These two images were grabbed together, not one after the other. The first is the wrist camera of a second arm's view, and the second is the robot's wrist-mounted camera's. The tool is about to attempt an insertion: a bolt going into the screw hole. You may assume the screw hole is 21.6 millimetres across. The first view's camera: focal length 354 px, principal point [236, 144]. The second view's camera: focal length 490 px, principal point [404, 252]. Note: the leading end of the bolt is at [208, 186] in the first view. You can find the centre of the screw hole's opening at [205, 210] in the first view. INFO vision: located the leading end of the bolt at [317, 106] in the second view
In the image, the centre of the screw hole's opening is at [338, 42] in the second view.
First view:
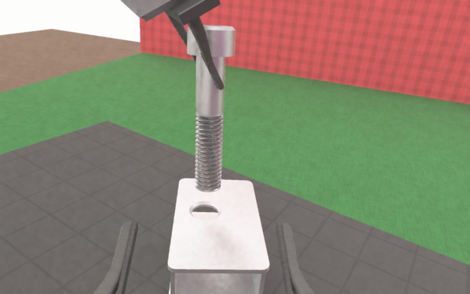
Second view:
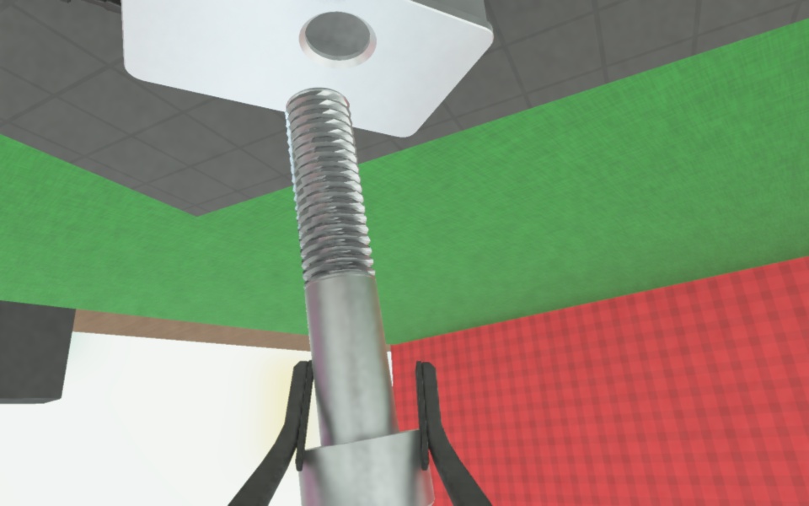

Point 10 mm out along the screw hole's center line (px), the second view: [338, 66]
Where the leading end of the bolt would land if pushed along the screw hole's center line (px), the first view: [206, 215]

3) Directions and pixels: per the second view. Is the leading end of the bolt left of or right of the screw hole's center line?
Left

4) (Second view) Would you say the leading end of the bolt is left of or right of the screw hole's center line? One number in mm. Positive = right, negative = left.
-7.0
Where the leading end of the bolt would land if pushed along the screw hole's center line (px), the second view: [316, 38]

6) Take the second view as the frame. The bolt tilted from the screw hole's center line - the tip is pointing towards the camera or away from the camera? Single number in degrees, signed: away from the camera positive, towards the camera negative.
0
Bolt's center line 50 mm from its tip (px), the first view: [209, 122]

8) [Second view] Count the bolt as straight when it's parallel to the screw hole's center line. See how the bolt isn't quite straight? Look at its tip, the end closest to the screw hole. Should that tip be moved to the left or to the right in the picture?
Right

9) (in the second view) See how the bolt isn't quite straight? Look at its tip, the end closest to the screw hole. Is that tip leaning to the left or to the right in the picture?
Left
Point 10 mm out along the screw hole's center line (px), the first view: [205, 199]

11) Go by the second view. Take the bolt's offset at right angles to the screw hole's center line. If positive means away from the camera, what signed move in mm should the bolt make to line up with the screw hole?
+1.4 mm
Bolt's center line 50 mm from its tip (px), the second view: [337, 258]

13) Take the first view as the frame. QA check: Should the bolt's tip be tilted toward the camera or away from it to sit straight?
The tip should be tilted 5° away from the camera.

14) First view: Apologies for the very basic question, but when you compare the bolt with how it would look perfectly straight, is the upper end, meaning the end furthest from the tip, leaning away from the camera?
Yes

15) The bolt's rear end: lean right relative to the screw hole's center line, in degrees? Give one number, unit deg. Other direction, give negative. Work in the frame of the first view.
-2

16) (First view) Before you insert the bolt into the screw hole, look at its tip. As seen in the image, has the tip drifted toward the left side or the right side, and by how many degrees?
The right side, 2 degrees
